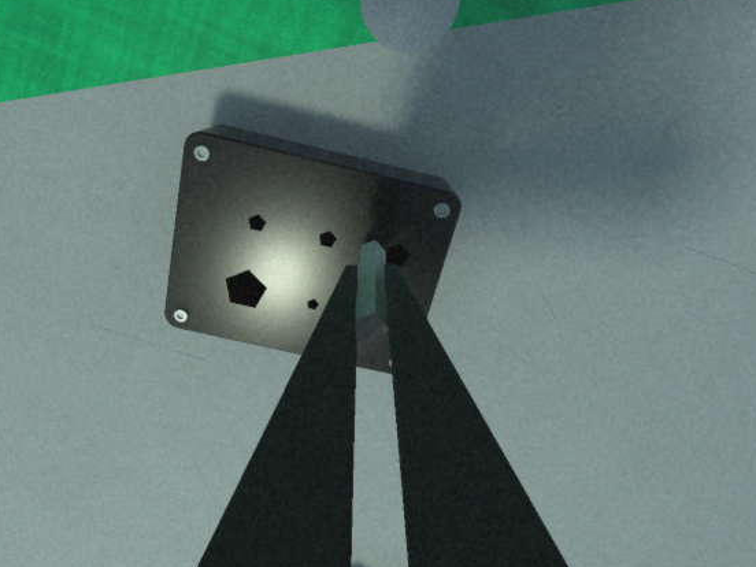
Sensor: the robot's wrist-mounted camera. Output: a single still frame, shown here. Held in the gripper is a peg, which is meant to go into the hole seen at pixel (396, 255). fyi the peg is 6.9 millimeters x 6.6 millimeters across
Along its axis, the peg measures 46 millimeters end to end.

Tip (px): (372, 251)
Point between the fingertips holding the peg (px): (371, 277)
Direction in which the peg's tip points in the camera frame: [0.03, -0.33, 0.94]
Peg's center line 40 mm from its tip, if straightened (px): (372, 315)
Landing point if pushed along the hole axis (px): (372, 249)

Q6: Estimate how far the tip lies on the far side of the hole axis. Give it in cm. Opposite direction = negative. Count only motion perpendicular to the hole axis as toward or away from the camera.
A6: -0.24

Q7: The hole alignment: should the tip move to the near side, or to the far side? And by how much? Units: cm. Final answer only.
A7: Far side, 0.24 cm

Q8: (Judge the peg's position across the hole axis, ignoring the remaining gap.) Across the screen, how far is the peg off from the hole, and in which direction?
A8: 6.9 mm to the left

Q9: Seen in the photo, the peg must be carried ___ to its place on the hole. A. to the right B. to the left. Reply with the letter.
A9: A
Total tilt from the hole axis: 0.7 degrees
